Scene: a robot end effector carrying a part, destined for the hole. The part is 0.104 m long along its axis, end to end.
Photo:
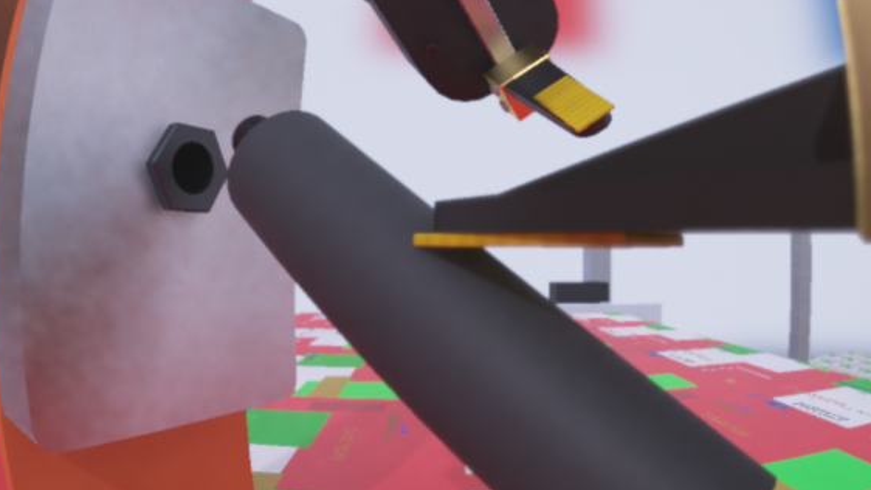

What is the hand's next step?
Swing the part's back end 28° toward the top of the picture and 20° further from the camera, pivoting on its tip. Shift the part 4.1 mm toward the bottom of the picture and 3.8 mm nearer to the camera. Then slide it straight in.
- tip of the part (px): (252,136)
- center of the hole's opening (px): (193,168)
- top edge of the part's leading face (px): (253,114)
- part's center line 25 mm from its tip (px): (310,195)
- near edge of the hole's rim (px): (172,172)
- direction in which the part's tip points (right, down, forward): [-0.70, -0.53, 0.48]
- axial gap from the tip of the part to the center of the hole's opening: 17.1 mm
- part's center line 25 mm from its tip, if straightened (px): (347,118)
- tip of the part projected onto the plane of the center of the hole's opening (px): (203,146)
